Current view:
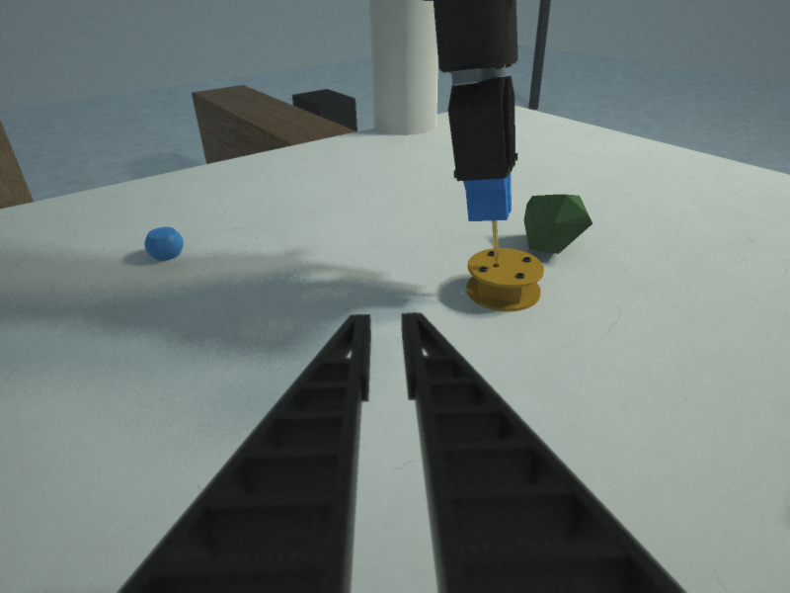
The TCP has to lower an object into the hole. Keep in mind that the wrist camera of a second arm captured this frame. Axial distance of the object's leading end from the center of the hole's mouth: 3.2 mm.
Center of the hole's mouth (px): [495, 265]
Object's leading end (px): [496, 262]
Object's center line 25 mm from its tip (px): [494, 222]
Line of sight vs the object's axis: 71 deg
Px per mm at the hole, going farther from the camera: 0.8
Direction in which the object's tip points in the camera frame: [0.12, 0.92, 0.36]
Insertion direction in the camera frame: [0.02, 0.84, 0.54]
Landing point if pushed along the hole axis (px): [496, 267]

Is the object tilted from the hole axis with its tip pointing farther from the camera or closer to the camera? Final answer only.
Closer

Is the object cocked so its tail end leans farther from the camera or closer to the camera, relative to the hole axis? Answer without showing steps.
Farther

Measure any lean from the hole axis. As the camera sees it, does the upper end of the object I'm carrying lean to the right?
No

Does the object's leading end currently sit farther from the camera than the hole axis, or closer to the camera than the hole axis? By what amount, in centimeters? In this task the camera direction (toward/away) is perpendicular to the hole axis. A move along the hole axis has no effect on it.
Closer, 0.2 cm
